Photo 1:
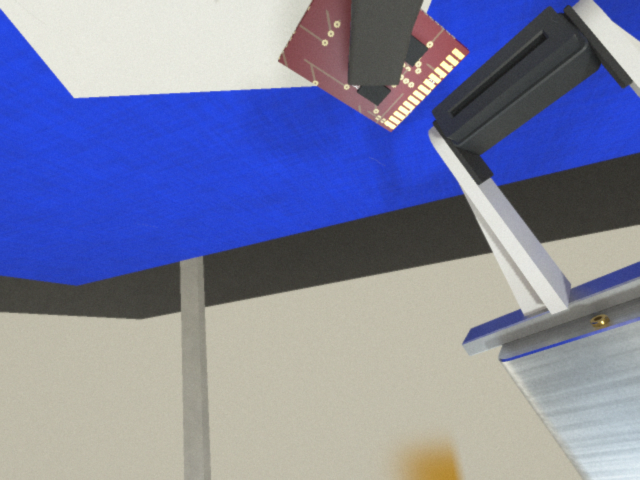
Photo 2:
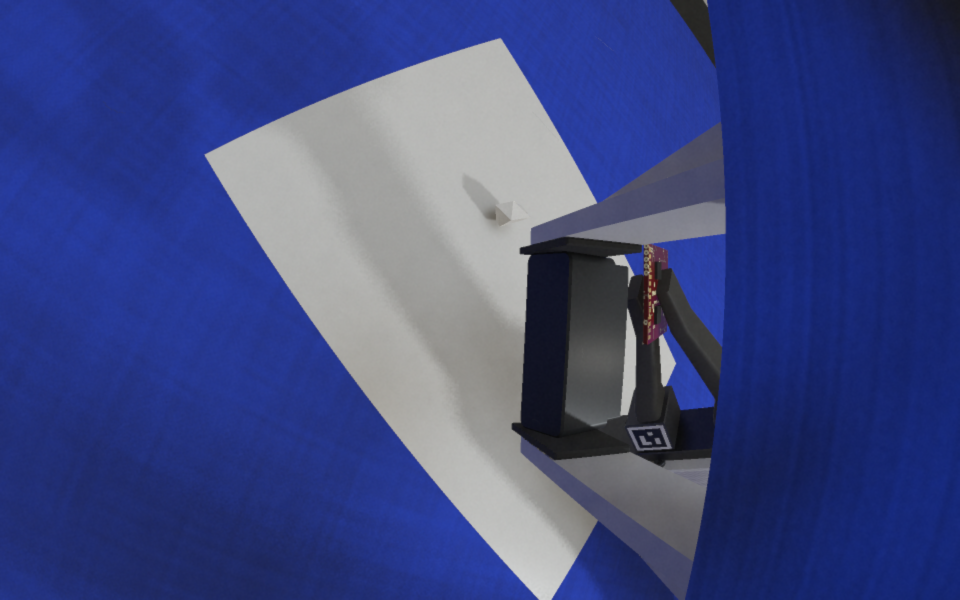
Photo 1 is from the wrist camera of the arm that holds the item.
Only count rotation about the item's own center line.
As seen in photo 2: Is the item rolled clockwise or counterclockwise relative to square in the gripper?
Clockwise
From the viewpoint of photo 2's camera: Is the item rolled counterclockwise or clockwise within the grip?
Clockwise
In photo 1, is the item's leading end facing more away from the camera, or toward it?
Away
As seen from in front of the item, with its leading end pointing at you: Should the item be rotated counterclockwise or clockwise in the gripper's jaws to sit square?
Counterclockwise
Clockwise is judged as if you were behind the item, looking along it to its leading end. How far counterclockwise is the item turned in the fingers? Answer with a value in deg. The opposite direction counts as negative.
11
